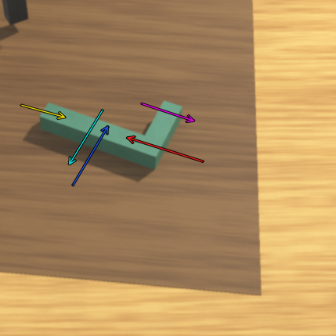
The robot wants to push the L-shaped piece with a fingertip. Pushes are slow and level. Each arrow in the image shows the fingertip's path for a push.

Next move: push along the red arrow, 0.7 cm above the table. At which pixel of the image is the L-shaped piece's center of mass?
(118, 133)

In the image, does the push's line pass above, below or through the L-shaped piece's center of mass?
Through it

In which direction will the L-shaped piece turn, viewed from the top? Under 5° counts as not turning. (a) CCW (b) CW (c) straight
c
